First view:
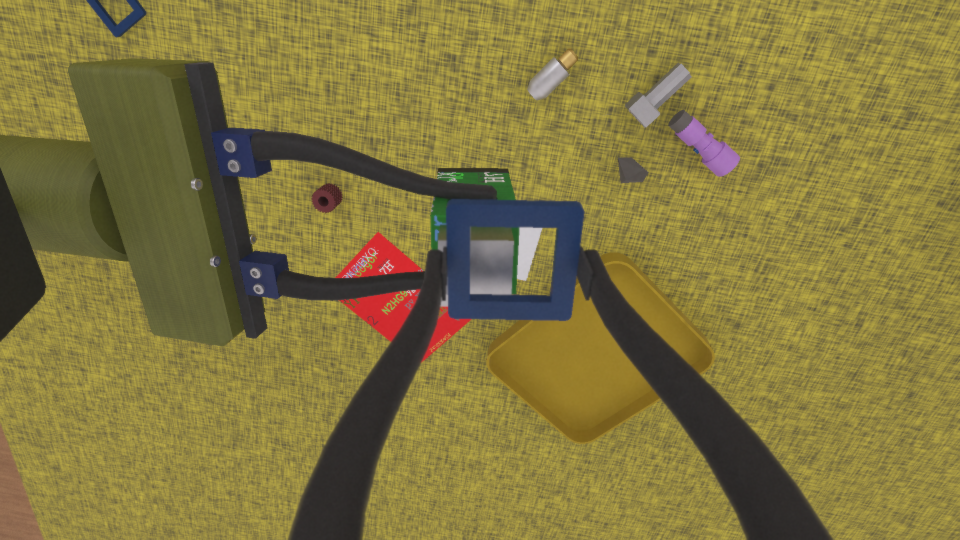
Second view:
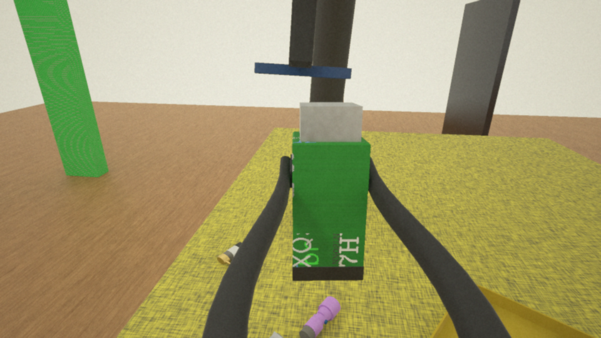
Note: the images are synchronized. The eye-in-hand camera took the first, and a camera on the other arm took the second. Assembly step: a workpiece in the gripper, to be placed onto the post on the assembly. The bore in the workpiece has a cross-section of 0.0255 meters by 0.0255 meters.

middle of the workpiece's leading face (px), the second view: (302, 75)
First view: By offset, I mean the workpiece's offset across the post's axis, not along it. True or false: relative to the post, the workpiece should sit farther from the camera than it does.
True
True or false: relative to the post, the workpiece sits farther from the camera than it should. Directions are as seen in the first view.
False
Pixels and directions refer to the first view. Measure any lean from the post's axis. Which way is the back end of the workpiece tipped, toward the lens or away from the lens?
Away from the lens
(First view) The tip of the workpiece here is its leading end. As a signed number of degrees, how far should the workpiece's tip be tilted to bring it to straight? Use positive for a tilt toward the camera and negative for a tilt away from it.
-3°
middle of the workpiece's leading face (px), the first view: (511, 259)
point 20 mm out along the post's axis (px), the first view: (476, 304)
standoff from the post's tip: 12.2 mm
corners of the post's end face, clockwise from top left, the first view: (437, 240), (513, 240), (510, 306), (439, 306)
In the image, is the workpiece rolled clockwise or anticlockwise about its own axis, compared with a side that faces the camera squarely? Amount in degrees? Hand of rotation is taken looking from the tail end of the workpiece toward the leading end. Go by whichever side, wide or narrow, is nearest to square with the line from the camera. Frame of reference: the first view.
7° clockwise
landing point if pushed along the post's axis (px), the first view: (508, 243)
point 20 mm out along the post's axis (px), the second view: (329, 55)
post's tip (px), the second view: (328, 104)
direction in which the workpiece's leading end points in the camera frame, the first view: [0.01, -0.49, 0.87]
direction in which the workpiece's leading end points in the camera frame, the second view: [-0.06, 0.95, 0.30]
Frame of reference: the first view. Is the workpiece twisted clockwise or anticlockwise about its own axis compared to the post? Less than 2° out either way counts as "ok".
ok
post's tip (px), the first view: (475, 274)
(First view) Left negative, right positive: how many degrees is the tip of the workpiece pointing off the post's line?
2°
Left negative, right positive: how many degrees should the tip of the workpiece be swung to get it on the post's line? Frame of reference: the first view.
-2°
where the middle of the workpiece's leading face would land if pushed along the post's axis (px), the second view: (301, 102)
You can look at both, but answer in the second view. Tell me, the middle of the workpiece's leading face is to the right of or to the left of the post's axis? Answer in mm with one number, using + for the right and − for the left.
-12.0
